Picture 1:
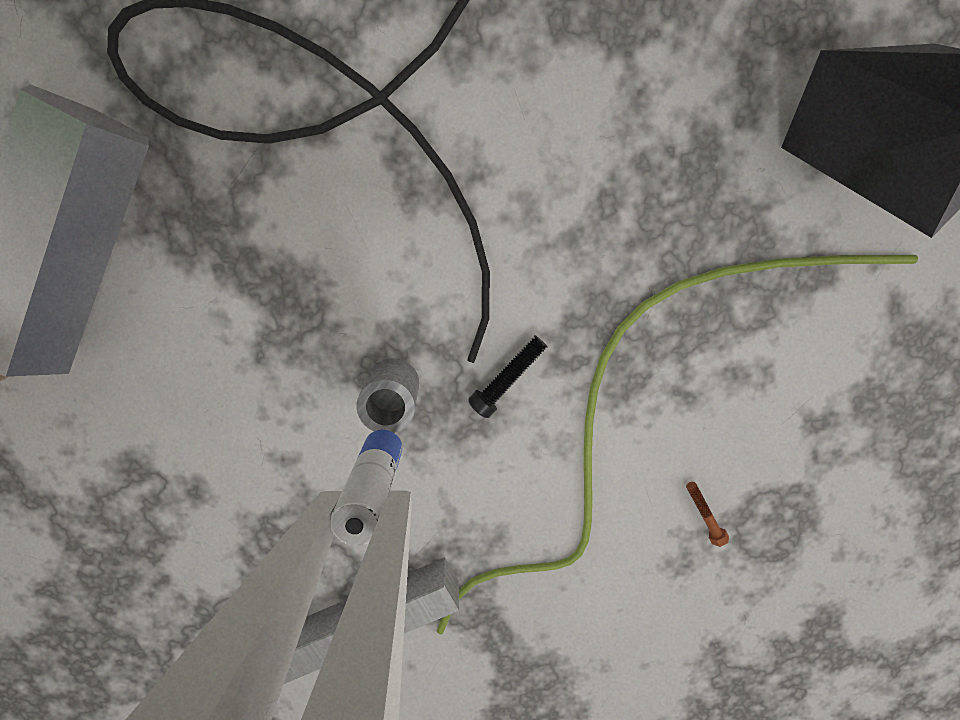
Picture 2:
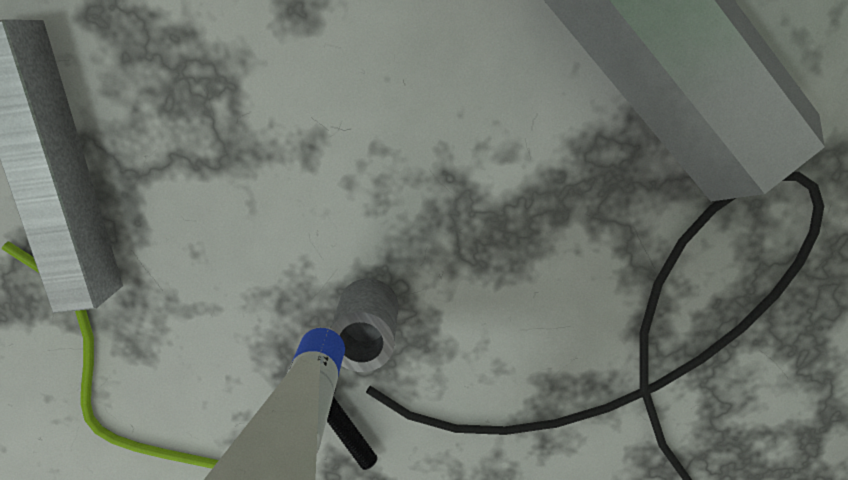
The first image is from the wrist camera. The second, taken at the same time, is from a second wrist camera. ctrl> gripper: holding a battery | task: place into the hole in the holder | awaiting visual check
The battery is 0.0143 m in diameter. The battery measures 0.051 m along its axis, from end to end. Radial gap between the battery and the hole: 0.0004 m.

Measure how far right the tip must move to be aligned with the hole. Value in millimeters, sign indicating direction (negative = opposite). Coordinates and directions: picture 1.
-3.6
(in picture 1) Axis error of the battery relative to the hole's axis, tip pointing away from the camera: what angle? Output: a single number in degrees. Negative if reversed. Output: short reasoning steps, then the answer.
Tip at (383, 446)
50 mm back along its center line: (354, 524)
If it were straight, that would be at (361, 524)
The difference has a component of 2.1 px farther from the camera
At about 3.09 px/mm, that's 2.1 / 3.09 = 0.7 mm
Its back end leans asin(0.7 / 50) = 1° that way, so its tip points closer to the camera
=> -1
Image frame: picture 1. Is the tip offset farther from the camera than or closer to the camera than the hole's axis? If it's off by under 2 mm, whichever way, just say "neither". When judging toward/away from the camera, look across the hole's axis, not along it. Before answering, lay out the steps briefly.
Picture 1: tip at (383, 446), hole at (385, 407)
Picture 2: tip at (322, 347), hole at (360, 342)
Let g be the gap along the axis, d the offset away from picture 1's camera, and s the offset to the right in picture 1
s ≈ 3.6 mm
In picture 1 it looks 14.1 mm out along the axis: 0.38 g + 0.92 d - 0.02 s = 14.1
In picture 2 it looks 4.0 mm out along the axis: 0.48 g - 0.35 d + 0.8 s = 4.0
Solving: g = 10.4 mm, d = 11.1 mm
=> farther
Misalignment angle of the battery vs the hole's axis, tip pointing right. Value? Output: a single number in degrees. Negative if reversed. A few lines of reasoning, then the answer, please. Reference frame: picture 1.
Tip at (383, 446)
50 mm back along its center line: (354, 524)
If it were straight, that would be at (361, 524)
The difference has a component of 6.2 px left
At about 3.57 px/mm, that's 6.2 / 3.57 = 1.7 mm
Its back end leans asin(1.7 / 50) = 2° that way, so its tip points right
=> 2
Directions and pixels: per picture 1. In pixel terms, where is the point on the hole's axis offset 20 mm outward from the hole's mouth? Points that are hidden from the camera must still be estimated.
(378, 428)
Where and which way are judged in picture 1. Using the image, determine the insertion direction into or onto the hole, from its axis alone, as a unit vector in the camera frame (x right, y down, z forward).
[-0.04, -0.28, 0.96]
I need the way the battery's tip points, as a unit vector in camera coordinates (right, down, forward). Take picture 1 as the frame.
[0.00, -0.29, 0.96]
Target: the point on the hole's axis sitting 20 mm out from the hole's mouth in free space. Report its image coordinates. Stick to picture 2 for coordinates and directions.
(354, 373)
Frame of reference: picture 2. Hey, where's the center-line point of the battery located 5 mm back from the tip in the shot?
(319, 355)
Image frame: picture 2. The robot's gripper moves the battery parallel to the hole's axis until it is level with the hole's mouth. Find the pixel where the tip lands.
(327, 332)
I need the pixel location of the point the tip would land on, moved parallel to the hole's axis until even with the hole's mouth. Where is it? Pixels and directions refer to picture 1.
(386, 434)
